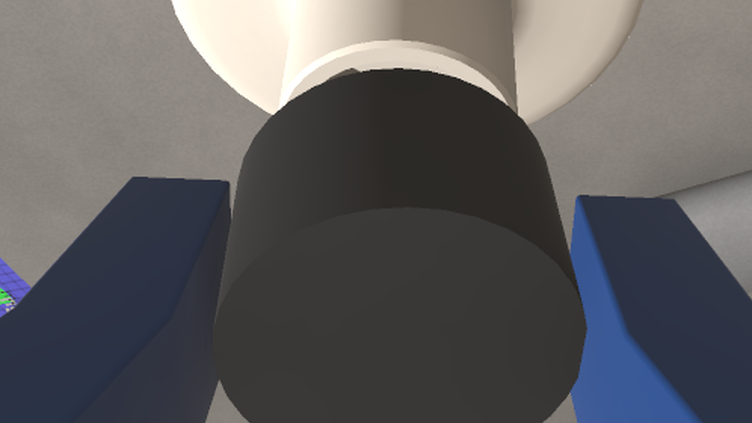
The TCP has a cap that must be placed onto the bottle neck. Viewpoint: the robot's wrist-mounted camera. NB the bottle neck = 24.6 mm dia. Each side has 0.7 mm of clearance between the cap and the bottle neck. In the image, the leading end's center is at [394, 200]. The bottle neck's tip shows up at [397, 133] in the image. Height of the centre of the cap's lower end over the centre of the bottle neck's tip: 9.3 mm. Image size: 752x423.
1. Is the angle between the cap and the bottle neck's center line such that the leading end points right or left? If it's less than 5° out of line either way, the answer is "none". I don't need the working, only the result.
none

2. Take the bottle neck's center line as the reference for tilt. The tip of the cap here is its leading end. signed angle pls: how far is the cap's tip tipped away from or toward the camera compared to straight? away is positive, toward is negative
+13°
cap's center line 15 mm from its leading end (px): [398, 312]
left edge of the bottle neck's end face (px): [282, 127]
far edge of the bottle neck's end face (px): [394, 206]
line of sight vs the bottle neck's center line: 47°
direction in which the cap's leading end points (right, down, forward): [-0.03, -0.56, 0.83]
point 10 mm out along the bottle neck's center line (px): [393, 210]
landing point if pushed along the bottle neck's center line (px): [397, 129]
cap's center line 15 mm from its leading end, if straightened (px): [387, 336]
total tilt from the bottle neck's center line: 13°
